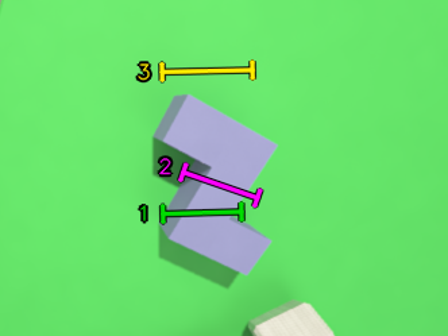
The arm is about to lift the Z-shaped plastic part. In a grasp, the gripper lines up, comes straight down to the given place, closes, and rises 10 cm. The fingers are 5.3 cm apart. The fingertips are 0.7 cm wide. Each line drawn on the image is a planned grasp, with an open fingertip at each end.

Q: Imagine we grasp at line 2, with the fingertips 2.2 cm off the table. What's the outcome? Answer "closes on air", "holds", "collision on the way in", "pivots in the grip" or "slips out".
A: holds
